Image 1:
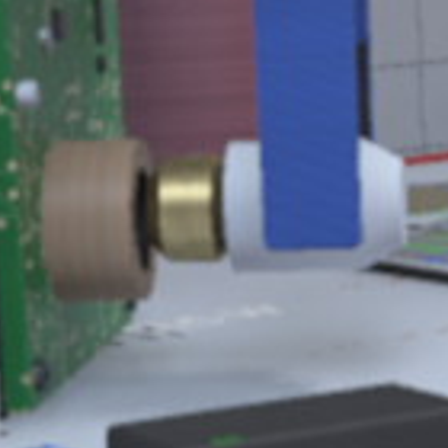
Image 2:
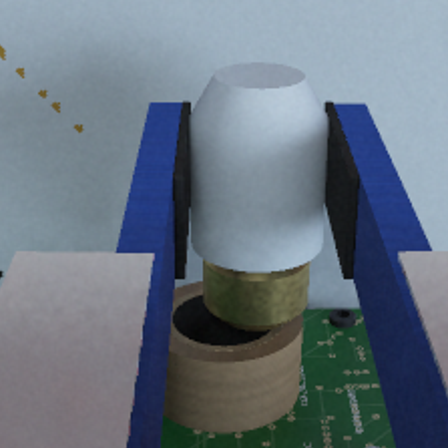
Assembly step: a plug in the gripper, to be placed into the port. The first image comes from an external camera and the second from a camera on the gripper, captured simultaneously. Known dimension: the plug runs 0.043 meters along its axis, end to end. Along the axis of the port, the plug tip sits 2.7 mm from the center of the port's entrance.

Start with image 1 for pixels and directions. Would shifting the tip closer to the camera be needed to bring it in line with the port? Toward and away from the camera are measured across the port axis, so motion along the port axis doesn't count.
no
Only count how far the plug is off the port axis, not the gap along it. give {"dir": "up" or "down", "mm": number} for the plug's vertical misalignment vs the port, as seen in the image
{"dir": "up", "mm": 1.6}
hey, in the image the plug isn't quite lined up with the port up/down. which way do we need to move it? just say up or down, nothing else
down
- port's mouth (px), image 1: (143, 219)
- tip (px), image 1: (153, 210)
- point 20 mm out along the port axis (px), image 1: (257, 216)
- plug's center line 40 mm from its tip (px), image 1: (386, 202)
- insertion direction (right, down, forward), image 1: [-0.99, 0.02, 0.16]
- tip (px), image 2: (255, 311)
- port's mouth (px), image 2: (223, 318)
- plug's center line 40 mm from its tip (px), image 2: (259, 92)
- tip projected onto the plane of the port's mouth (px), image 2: (255, 324)
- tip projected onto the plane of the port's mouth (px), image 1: (137, 210)
